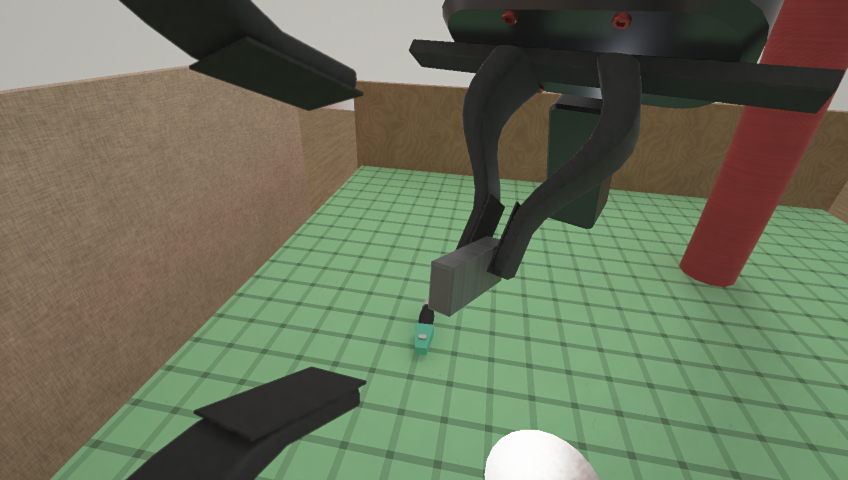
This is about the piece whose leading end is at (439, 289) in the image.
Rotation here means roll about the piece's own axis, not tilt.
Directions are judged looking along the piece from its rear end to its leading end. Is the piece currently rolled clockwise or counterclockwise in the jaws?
Clockwise
